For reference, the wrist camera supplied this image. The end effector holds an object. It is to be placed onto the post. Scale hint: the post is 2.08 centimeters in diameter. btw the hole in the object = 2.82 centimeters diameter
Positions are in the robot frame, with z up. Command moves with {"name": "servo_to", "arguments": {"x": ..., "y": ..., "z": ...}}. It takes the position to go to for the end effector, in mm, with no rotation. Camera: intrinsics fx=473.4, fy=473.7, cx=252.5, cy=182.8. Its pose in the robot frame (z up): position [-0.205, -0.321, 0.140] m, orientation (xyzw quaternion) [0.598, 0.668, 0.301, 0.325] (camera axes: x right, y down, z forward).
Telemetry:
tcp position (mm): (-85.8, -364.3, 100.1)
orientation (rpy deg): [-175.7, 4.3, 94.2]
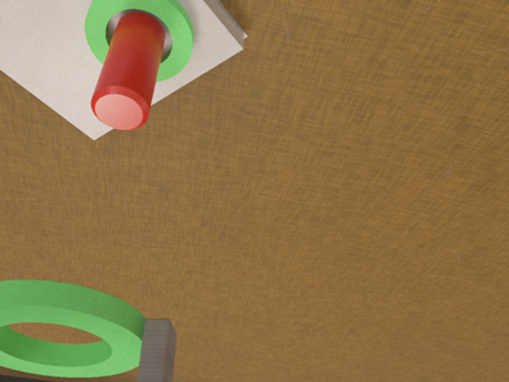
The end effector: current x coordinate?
-85.8
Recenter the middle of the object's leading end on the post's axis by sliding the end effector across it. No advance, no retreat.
{"name": "servo_to", "arguments": {"x": -85.7, "y": -364.0, "z": 100.1}}
